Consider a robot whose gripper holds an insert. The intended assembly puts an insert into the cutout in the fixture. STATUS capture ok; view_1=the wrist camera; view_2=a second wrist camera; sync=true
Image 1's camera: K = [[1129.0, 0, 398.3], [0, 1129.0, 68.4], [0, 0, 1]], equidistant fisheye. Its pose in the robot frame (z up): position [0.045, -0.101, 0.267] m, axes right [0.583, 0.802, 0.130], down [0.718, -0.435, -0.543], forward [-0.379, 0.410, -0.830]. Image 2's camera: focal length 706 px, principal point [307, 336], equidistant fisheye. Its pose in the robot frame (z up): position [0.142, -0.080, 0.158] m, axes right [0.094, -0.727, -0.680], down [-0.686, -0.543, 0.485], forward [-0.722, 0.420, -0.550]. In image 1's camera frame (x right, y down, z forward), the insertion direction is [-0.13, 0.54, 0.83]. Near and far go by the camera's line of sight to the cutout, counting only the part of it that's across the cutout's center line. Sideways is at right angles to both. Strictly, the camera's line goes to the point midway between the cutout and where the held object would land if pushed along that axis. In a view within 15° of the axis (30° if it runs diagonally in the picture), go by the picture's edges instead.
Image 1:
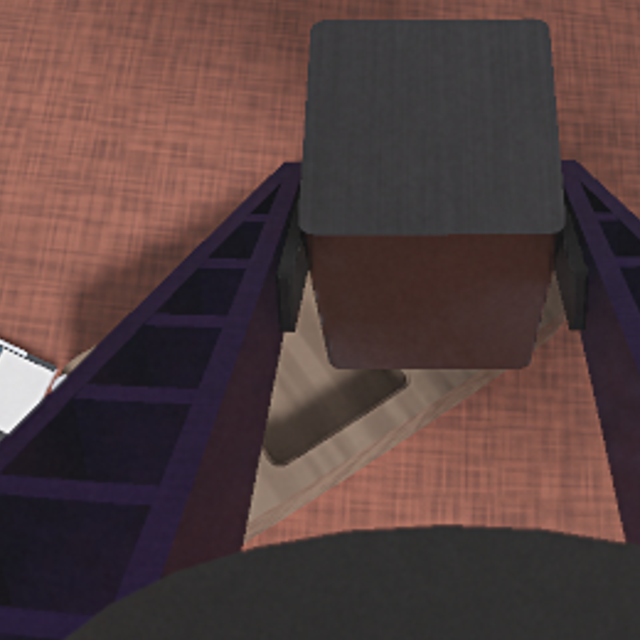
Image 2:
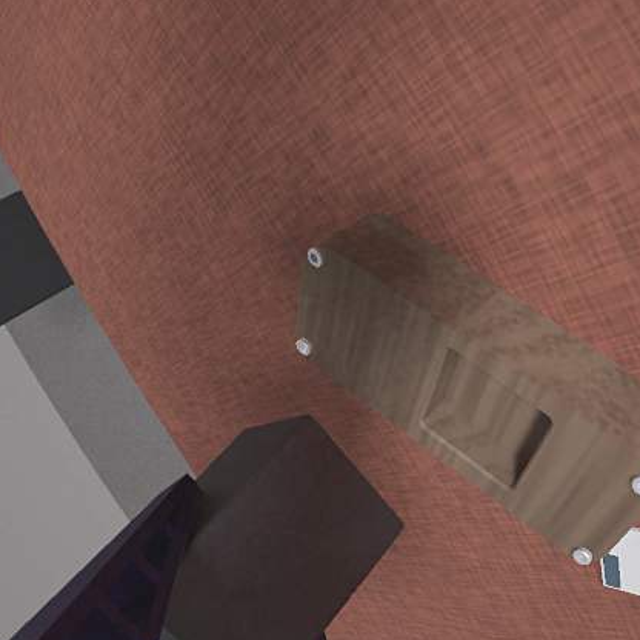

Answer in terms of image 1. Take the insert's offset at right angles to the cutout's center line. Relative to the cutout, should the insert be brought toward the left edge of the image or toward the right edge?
It should be brought toward the left edge.

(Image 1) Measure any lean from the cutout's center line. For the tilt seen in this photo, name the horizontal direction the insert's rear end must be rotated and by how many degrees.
Right, 9°

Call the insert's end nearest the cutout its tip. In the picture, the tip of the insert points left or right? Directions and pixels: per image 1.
right
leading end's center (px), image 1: [429, 277]
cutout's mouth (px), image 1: [299, 358]
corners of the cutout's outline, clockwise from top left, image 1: [188, 334], [320, 257], [410, 380], [277, 466]
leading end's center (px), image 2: [319, 476]
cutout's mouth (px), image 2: [480, 423]
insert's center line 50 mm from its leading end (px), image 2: [180, 634]
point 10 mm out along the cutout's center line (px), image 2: [461, 443]
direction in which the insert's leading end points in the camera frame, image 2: [0.61, -0.61, 0.51]
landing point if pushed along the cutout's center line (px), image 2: [448, 362]
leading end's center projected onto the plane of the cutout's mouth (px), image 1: [392, 368]
